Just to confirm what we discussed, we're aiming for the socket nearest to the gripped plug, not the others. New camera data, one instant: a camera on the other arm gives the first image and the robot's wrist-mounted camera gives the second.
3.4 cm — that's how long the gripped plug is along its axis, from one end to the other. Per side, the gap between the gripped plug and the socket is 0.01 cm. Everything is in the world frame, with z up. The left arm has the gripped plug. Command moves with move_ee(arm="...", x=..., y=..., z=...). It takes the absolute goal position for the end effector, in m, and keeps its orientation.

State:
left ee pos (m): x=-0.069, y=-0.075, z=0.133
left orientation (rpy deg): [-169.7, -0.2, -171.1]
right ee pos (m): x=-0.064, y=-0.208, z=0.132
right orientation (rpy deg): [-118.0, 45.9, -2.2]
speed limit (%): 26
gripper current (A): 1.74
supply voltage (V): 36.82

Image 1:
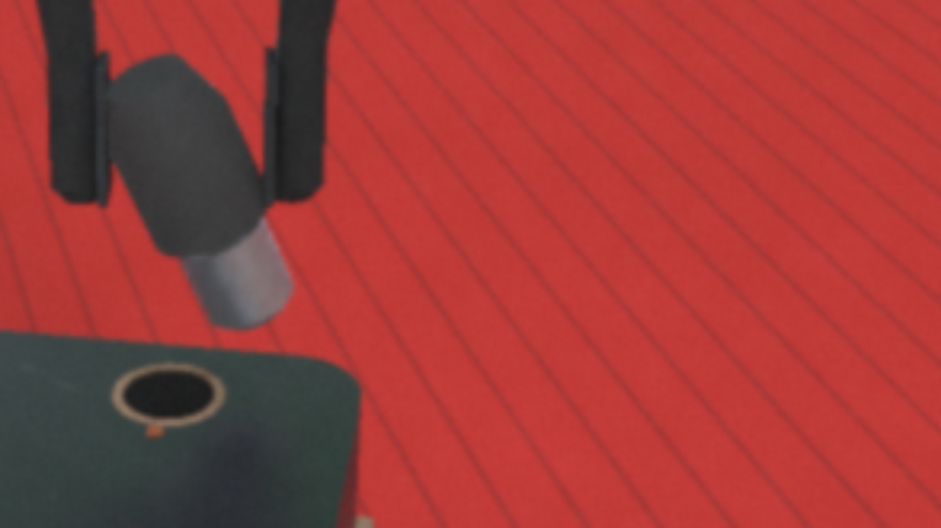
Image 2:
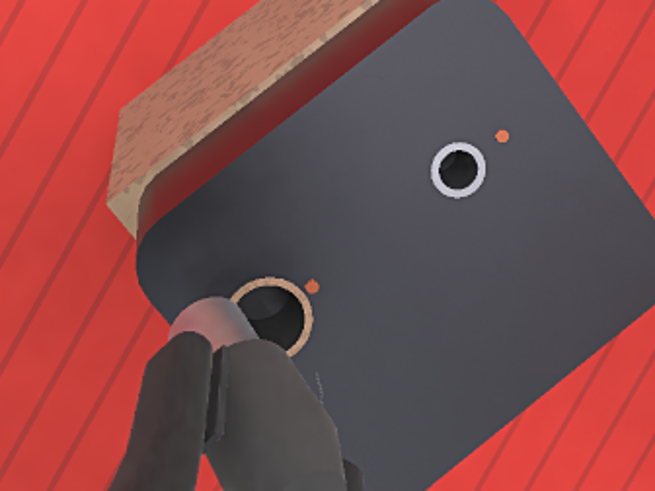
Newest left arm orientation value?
[-169.7, -0.2, -171.1]
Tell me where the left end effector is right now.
x=-0.069, y=-0.075, z=0.133
